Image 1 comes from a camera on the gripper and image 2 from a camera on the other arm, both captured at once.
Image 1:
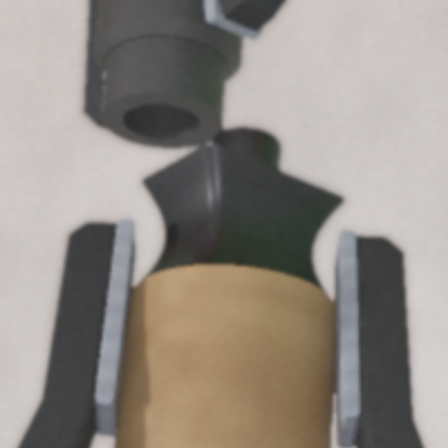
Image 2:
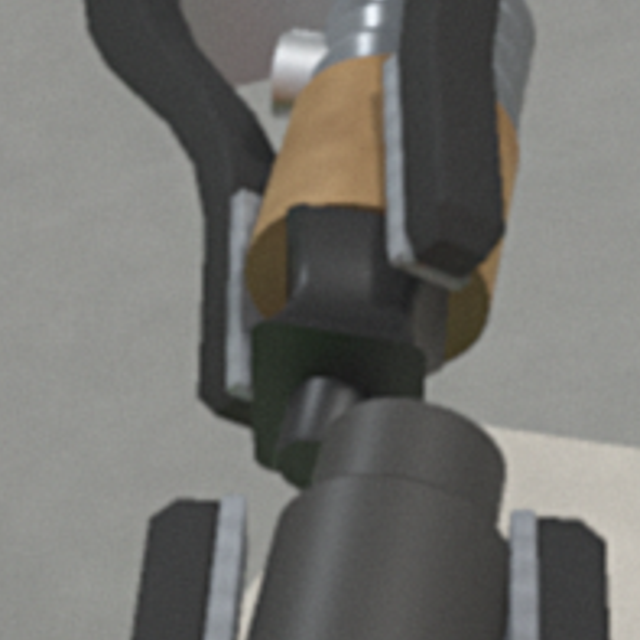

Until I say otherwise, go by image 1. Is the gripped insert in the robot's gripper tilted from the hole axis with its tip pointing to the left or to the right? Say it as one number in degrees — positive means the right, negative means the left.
1.3
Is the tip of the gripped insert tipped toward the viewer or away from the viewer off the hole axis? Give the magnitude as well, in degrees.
0.6° away
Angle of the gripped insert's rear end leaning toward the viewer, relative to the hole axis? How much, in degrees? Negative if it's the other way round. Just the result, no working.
0.6
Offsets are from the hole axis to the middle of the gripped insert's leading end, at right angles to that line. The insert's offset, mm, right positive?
8.3 mm
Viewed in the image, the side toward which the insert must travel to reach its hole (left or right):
Left
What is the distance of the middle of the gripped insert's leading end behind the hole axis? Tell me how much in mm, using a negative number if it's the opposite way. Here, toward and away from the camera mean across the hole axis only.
-2.2
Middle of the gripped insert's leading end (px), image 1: [247, 141]
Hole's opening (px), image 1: [162, 122]
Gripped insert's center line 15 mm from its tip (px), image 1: [235, 292]
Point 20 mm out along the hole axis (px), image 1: [143, 322]
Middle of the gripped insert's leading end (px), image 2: [321, 470]
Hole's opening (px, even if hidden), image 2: [414, 461]
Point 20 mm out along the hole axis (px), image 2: [460, 240]
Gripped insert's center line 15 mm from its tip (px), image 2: [363, 304]
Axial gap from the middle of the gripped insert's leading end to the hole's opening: 2.5 mm
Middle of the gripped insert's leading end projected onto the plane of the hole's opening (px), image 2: [314, 499]
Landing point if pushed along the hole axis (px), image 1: [248, 118]
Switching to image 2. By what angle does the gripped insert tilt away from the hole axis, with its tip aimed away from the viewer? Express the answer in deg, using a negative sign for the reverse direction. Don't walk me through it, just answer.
1.4
